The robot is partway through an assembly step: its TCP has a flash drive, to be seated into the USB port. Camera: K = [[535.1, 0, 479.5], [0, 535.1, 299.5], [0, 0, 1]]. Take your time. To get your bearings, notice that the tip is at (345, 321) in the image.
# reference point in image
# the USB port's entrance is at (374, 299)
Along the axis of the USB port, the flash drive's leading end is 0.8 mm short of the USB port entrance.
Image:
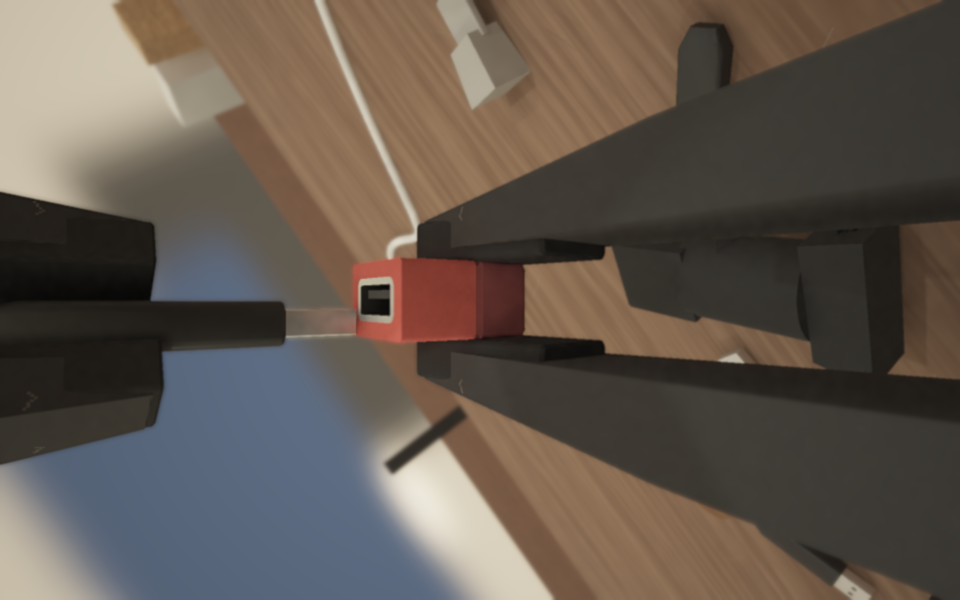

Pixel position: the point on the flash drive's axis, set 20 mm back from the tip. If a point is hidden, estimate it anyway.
(223, 323)

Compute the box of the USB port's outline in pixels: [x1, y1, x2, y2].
[360, 283, 390, 316]

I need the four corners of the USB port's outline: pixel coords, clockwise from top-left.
(360, 285), (390, 283), (390, 316), (360, 314)

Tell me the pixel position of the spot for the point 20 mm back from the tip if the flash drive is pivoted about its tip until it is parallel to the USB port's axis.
(223, 323)

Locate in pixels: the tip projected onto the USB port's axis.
(370, 299)

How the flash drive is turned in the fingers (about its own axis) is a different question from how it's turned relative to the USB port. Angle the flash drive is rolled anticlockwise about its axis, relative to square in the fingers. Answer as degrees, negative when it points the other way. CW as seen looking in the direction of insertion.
-29

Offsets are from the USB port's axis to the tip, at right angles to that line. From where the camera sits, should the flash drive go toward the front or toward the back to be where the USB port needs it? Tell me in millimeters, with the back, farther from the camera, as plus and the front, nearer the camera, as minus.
-12 mm

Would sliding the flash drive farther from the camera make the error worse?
Yes

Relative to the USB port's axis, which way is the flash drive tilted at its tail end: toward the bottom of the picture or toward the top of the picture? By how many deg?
0°
